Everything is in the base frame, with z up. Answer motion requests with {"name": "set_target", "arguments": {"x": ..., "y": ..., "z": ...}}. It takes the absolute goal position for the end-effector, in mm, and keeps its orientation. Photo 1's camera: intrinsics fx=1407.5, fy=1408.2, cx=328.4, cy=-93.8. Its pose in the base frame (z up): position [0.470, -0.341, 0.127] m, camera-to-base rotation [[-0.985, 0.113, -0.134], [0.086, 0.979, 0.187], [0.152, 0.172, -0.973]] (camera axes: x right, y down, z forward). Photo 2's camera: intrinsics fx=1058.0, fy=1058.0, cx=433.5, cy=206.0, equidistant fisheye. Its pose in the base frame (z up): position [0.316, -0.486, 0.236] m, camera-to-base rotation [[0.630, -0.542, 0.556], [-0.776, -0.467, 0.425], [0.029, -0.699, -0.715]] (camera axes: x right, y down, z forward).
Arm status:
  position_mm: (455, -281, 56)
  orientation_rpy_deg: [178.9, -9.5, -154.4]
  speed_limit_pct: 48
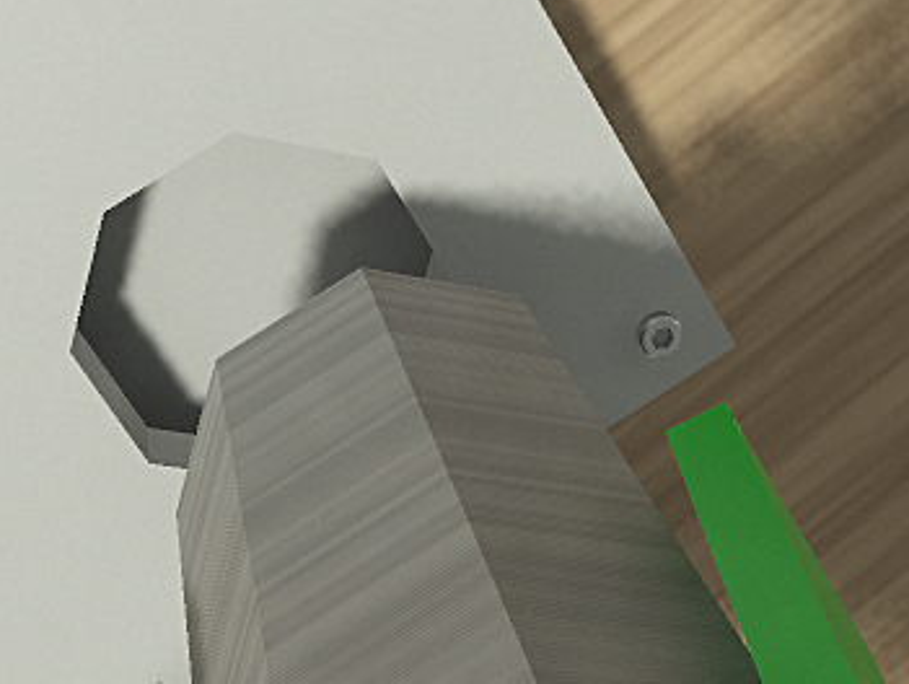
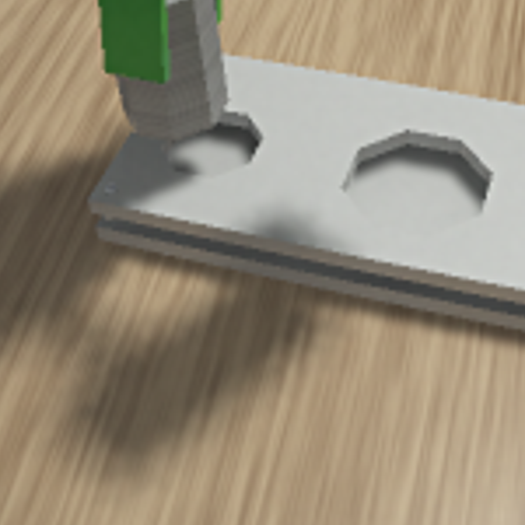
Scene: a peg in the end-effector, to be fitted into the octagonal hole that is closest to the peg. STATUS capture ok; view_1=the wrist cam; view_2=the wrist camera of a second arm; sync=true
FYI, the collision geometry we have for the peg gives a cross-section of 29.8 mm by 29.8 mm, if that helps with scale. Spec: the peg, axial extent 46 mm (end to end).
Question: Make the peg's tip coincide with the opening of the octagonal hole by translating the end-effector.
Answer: {"name": "set_target", "arguments": {"x": 462, "y": -287, "z": 40}}

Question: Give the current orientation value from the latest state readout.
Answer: [178.9, -9.5, -154.4]

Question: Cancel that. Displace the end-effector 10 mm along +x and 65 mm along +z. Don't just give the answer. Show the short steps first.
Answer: Now at (455, -281, 56)
Move by (10, 0, 65)
x: 455 + 10 = 465
y: -281 + 0 = -281
z: 56 + 65 = 121
Answer: {"name": "set_target", "arguments": {"x": 465, "y": -281, "z": 121}}
